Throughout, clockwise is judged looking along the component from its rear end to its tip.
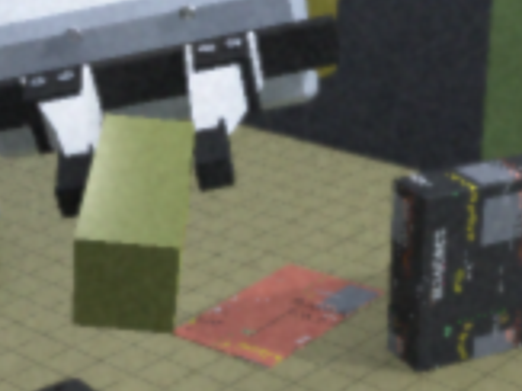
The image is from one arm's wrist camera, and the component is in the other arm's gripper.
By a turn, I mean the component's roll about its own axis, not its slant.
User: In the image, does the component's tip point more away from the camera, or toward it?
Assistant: toward

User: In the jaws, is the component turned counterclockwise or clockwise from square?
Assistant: counterclockwise

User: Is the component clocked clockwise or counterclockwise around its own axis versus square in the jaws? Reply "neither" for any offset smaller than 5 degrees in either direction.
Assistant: counterclockwise
